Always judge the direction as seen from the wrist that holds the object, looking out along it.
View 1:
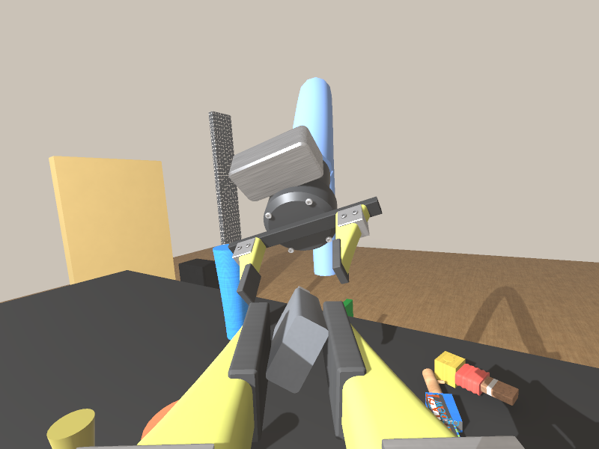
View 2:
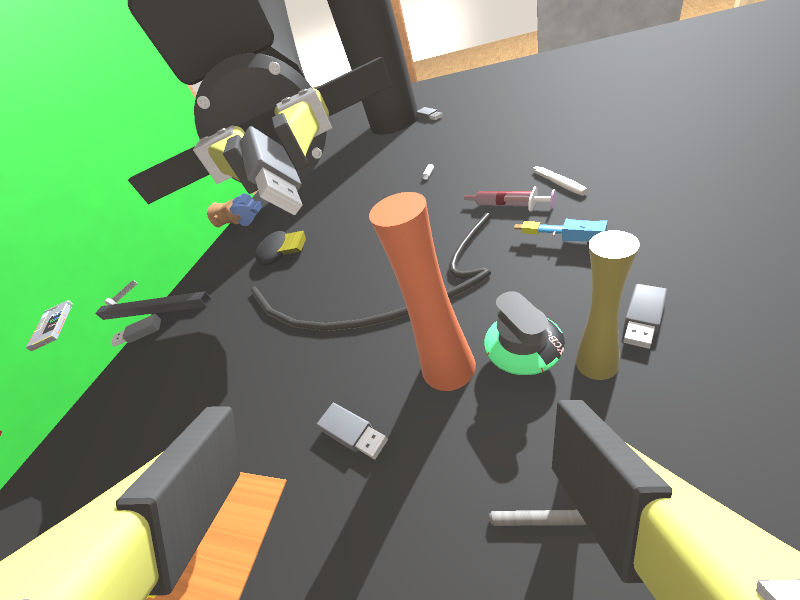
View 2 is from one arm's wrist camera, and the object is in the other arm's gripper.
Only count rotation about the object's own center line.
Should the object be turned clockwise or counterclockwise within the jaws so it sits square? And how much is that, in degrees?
counterclockwise, 28.8°

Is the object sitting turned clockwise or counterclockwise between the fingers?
clockwise
